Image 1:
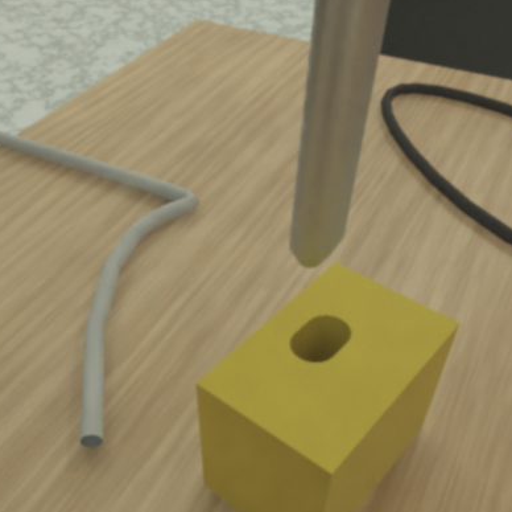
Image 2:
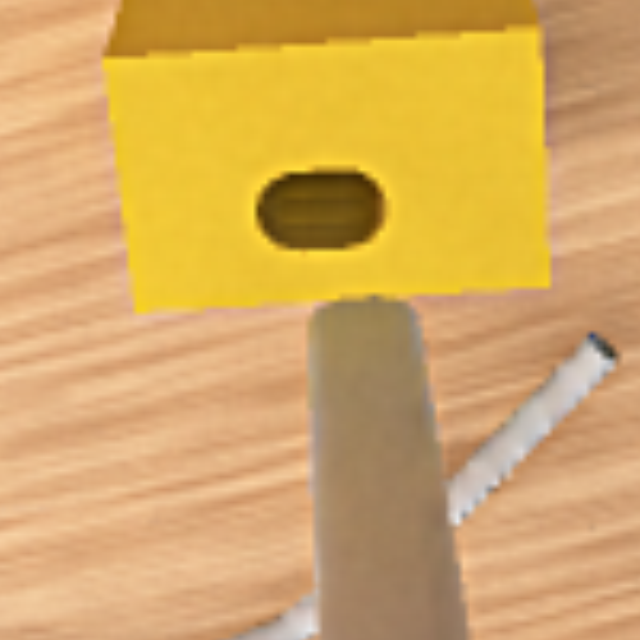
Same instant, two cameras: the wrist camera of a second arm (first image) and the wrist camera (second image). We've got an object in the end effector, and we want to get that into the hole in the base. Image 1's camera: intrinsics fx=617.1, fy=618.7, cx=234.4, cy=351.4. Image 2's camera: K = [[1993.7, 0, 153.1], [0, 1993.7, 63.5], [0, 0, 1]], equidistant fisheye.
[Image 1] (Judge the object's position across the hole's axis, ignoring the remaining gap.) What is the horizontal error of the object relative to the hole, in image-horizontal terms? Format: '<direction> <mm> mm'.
left 3 mm
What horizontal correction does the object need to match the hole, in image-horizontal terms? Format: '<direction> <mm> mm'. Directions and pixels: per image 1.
right 3 mm
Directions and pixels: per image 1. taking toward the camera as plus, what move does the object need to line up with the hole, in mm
-3 mm
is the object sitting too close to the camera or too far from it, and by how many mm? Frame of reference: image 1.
too close to the camera, 3 mm
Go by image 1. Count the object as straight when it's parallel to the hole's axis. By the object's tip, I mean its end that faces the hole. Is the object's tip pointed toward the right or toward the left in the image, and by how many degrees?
Toward the left, 2°
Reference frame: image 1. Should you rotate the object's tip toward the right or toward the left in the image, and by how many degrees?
Toward the right, 2°
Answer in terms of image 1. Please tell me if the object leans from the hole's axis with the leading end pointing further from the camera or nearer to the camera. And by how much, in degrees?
4 deg further
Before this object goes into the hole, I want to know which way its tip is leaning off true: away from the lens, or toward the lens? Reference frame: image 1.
Away from the lens
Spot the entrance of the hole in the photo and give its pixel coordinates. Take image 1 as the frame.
(320, 338)
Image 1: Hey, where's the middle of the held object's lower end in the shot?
(314, 256)
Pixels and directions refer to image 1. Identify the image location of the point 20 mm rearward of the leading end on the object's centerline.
(329, 159)
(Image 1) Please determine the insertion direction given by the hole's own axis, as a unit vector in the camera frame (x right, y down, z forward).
[0.01, 0.68, 0.73]
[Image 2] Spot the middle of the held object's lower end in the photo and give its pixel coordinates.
(361, 314)
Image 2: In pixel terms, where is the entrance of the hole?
(321, 210)
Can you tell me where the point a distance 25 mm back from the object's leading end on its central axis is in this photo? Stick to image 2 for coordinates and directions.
(373, 425)
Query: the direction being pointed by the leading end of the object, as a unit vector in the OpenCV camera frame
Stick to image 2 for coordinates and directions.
[0.05, -0.30, 0.95]
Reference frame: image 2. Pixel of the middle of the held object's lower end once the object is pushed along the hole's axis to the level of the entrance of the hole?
(359, 217)
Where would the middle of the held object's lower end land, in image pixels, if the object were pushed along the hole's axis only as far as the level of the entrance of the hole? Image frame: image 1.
(304, 347)
